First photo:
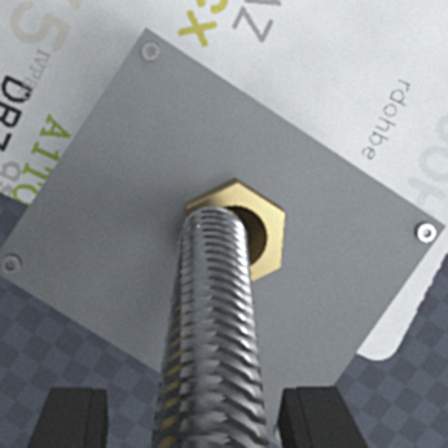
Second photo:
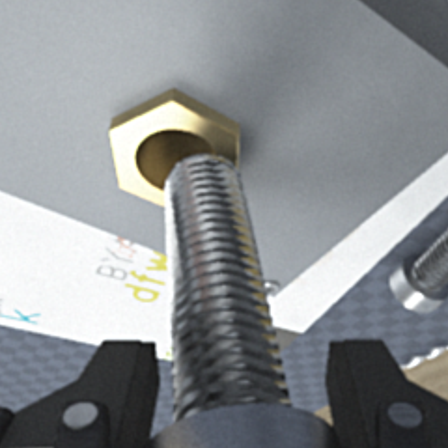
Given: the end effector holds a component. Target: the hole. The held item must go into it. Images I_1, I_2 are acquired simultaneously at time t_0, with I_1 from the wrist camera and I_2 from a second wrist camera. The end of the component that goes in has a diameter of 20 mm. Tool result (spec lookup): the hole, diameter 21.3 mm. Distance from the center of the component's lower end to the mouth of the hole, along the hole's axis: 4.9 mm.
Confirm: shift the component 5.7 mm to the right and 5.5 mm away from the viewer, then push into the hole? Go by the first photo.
Not yet. Swing the component's back end 10° to the right and 7° toward the viewer, pivoting on its leading end. Then make that move, and guide it straight in.
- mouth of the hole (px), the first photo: (234, 238)
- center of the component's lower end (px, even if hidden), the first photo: (213, 234)
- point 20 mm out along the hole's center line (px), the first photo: (246, 270)
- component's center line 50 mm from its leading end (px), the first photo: (210, 386)
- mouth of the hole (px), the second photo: (176, 163)
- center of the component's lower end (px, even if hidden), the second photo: (204, 187)
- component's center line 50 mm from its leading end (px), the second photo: (223, 336)
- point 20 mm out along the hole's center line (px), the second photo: (170, 221)
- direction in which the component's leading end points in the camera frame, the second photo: [-0.12, -0.71, 0.70]
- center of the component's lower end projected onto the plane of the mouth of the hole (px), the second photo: (205, 173)
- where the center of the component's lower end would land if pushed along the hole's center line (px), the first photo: (211, 227)
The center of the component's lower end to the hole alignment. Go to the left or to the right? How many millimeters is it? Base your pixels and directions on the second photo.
left, 7.6 mm
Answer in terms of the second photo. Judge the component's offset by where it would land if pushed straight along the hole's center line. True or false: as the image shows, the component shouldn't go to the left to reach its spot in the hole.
False
